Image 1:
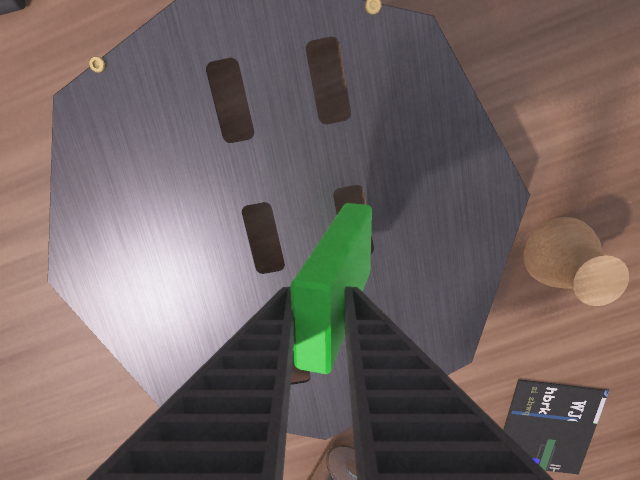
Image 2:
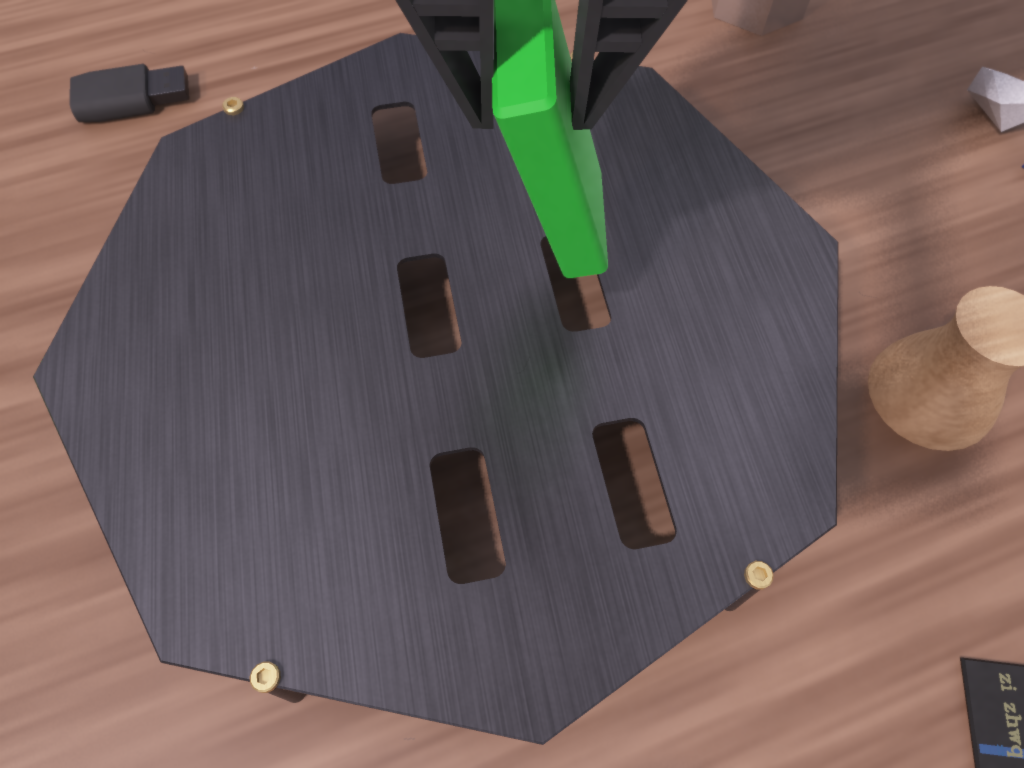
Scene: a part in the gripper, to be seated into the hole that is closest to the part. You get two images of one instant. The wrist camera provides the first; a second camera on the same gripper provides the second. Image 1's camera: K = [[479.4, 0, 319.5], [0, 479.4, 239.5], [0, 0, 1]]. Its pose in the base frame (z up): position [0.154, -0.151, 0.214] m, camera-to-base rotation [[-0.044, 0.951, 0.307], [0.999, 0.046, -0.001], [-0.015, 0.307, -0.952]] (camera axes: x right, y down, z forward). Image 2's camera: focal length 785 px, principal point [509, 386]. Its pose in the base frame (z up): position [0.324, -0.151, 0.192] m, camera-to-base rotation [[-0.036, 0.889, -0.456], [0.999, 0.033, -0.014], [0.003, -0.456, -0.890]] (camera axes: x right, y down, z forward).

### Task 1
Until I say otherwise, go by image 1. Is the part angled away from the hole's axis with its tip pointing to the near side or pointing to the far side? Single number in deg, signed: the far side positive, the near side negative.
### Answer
-4
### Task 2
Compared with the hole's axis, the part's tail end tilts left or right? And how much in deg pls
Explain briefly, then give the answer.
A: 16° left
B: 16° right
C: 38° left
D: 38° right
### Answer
Tip at [357, 239]
50 mm back along its center line: [319, 313]
If it were straight, that would be at [368, 296]
The difference has a component of 52.0 px left
At about 3.68 px/mm, that's 52.0 / 3.68 = 14.1 mm
Its tail end leans asin(14.1 / 50) = 16° that way, so its tip points right
Final answer: A
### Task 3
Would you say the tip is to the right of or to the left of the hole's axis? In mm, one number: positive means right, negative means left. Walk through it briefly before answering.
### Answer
Tip at [357, 239], hole at [353, 222]
Gap along the axis ≈ 22.3 mm
Pushed straight in, it lands at [354, 222]
Its miss has a component of 0.3 px right
Scale that way ≈ 2.44 px/mm
Offset = 0.3 / 2.44 = 0.1 mm
Final answer: 0.1
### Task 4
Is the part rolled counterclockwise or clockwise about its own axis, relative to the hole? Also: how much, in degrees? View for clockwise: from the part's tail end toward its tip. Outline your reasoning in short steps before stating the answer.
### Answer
Across its tip, its midline runs from [346, 238] to [368, 240]
Matched to the hole, that would run from [346, 239] to [368, 238]
So it's rolled about 11° clockwise
Final answer: 11° clockwise
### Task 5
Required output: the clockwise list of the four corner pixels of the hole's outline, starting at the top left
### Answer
[331, 189], [363, 183], [375, 254], [345, 259]
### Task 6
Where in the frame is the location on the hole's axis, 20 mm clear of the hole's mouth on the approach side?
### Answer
[356, 237]
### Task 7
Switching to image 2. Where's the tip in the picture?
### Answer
[582, 223]
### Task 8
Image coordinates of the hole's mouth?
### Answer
[574, 279]
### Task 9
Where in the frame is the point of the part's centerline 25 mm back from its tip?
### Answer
[561, 160]
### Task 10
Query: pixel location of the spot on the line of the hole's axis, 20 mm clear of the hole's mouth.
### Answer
[581, 230]
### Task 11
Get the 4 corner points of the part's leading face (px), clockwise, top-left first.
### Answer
[563, 179], [596, 173], [603, 271], [568, 276]
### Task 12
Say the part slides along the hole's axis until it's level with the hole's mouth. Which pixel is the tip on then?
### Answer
[575, 279]
